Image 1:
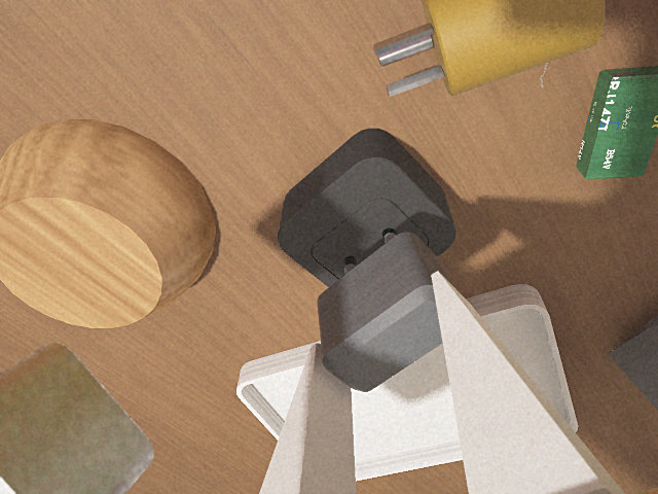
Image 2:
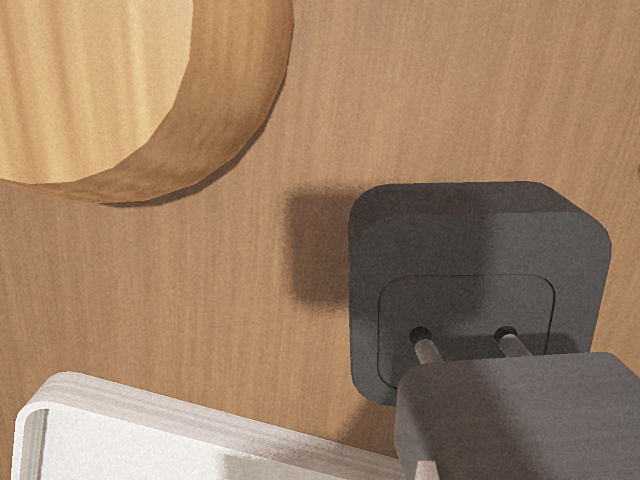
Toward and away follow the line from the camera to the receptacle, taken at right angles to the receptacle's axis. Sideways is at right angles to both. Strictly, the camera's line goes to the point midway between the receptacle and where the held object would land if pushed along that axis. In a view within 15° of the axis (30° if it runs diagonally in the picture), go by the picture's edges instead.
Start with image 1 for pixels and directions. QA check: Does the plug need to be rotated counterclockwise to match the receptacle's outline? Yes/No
Yes

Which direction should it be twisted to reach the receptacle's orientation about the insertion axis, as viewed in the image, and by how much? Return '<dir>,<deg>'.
counterclockwise,2

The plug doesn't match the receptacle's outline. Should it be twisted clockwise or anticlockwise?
anticlockwise

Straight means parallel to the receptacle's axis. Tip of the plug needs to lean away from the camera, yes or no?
No

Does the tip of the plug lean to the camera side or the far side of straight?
It leans to the far side, by 5°.

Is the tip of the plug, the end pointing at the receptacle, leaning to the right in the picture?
No
